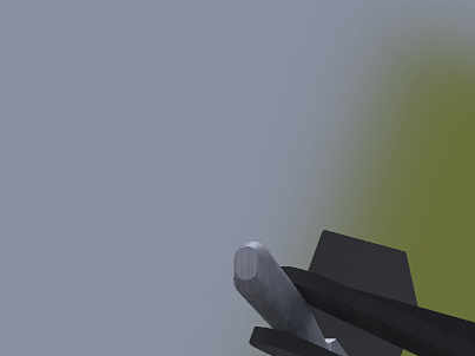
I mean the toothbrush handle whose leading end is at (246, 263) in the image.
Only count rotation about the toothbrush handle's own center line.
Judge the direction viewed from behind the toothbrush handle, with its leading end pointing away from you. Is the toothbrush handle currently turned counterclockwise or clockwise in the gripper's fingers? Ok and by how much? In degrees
18° clockwise
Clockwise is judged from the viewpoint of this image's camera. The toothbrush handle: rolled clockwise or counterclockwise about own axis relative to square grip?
Counterclockwise
